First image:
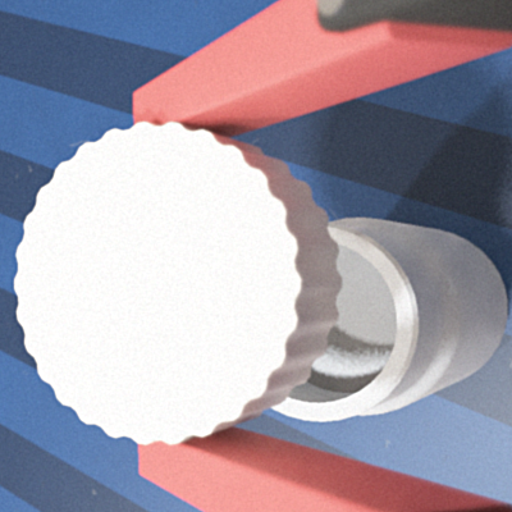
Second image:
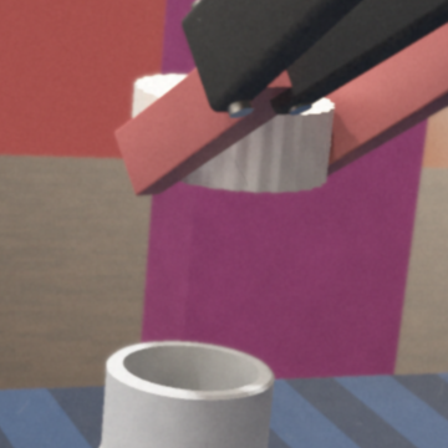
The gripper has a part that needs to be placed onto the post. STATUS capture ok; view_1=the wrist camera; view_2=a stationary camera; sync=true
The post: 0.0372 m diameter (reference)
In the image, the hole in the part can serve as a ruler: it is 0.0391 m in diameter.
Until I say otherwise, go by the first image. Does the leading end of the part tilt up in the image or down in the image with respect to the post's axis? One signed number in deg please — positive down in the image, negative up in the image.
0
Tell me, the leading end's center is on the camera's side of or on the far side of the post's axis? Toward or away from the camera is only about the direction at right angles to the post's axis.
far side
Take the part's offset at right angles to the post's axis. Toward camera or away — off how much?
1 mm away from the camera.
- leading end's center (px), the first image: (196, 283)
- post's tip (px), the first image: (311, 322)
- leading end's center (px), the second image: (228, 168)
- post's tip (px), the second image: (191, 367)
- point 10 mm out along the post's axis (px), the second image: (195, 324)
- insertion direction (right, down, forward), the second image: [-0.13, 0.93, 0.34]
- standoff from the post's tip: 44 mm
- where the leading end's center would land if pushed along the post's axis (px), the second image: (211, 359)
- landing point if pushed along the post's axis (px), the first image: (300, 281)
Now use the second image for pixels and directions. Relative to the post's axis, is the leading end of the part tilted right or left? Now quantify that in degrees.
0°
